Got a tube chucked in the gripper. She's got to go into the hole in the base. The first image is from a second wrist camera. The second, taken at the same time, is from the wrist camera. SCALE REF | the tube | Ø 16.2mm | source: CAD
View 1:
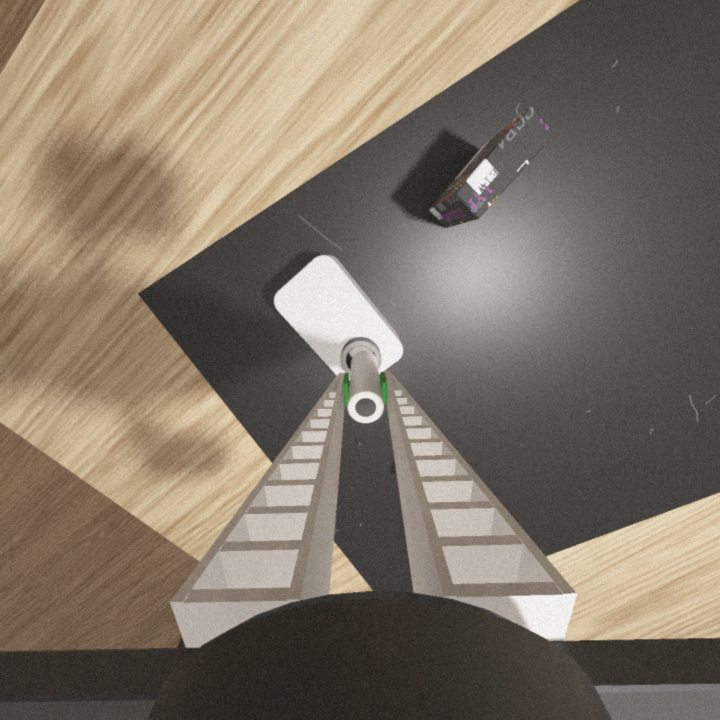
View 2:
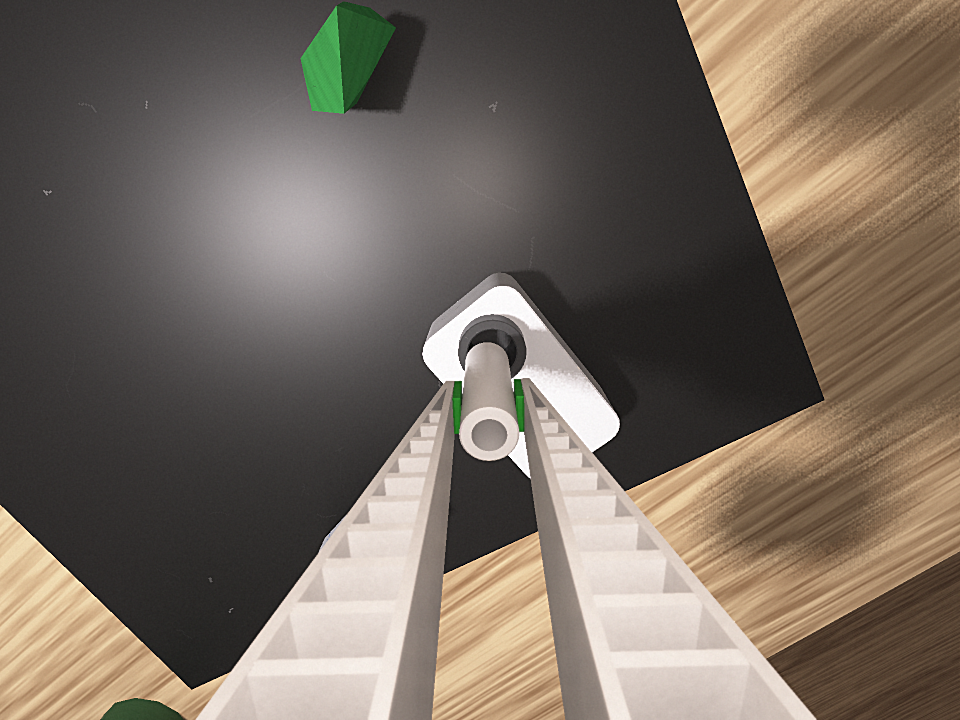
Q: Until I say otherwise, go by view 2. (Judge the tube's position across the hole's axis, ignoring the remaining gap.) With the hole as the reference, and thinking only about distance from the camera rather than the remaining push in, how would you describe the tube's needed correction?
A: Closer to the camera
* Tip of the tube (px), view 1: (364, 363)
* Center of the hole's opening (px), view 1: (360, 360)
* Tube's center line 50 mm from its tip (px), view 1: (365, 399)
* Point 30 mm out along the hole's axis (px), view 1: (360, 378)
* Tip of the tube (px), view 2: (487, 362)
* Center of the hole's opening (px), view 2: (492, 353)
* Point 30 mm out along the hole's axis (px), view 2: (494, 382)
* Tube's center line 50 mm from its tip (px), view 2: (488, 422)
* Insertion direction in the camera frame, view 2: [0.00, -0.33, 0.94]
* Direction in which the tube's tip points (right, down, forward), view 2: [0.00, -0.33, 0.94]
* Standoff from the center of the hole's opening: 8.3 mm
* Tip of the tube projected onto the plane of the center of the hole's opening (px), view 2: (486, 355)
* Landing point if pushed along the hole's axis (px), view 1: (364, 358)
